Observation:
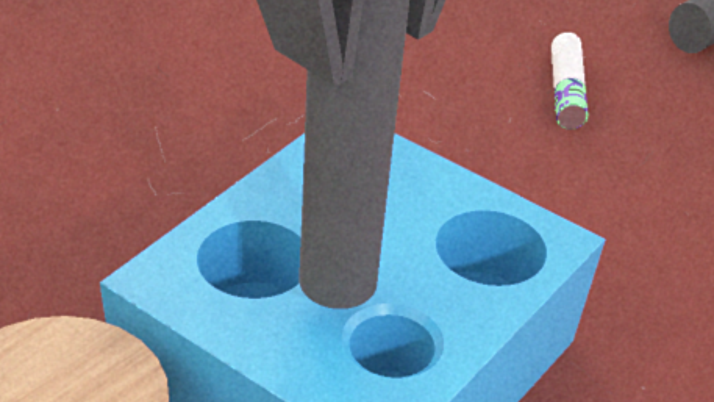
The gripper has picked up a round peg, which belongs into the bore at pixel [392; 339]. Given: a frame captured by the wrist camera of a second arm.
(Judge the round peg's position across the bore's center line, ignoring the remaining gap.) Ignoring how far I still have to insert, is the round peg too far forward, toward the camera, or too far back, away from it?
It's too far back.
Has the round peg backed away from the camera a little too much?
Yes
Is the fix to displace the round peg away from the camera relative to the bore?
No
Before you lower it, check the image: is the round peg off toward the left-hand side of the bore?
Yes
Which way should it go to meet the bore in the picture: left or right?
Right
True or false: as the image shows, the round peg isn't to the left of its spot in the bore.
False
